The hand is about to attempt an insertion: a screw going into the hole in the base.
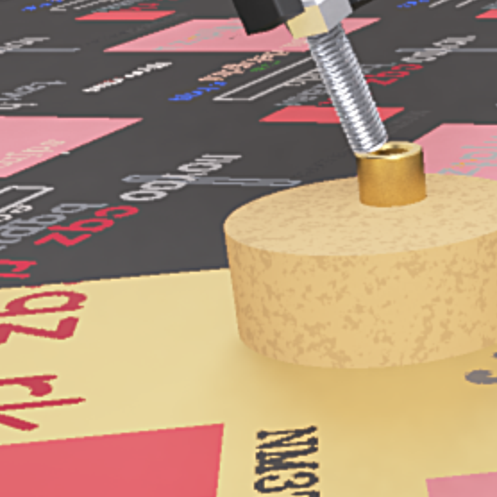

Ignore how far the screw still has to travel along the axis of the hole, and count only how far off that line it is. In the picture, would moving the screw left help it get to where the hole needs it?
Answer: No

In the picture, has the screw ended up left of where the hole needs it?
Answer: Yes

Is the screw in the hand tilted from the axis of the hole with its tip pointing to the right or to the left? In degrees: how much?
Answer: right, 15.6 degrees

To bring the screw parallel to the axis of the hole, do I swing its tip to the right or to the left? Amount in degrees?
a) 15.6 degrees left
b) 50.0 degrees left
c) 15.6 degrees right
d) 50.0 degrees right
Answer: a

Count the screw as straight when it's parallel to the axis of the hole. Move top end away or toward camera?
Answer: away

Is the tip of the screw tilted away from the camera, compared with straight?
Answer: Yes

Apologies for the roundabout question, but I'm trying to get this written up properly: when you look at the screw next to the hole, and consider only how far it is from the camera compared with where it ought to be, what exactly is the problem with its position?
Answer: It's too close to the camera

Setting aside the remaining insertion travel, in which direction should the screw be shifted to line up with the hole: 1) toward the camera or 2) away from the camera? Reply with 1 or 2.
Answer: 2
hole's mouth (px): (388, 149)
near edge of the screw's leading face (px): (372, 152)
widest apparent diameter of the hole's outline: 41 px
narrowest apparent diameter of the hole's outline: 9 px
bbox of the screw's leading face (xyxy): [353, 133, 387, 154]
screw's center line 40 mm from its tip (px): (312, 3)
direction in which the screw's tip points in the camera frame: [0.30, 0.70, 0.65]
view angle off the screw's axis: 63.5 degrees
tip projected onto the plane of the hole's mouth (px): (371, 155)
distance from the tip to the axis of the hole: 6.8 mm
